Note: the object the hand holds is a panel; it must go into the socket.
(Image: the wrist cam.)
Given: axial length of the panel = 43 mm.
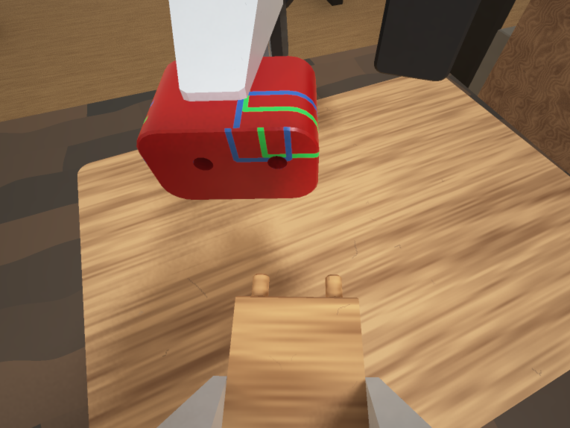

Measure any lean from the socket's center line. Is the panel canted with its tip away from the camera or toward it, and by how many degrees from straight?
Tip toward the camera, 4°

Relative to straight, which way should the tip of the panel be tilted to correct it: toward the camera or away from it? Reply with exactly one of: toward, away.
away

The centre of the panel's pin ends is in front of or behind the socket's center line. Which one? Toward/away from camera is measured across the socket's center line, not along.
Behind

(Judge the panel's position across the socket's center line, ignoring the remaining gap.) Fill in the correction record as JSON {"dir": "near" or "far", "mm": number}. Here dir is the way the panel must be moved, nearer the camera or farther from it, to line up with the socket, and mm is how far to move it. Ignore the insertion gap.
{"dir": "near", "mm": 18.2}

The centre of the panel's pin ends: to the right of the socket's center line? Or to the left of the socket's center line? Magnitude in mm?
Right, 17.8 mm

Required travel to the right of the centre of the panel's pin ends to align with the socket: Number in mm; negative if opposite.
-17.8
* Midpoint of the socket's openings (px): [240, 163]
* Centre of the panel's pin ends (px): [297, 275]
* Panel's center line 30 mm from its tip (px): [295, 399]
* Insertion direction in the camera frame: [0.00, -0.84, 0.55]
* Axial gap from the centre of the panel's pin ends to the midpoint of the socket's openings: 24.6 mm
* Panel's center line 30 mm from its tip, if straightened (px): [296, 399]
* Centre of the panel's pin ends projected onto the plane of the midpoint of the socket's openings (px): [297, 203]
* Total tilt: 4°
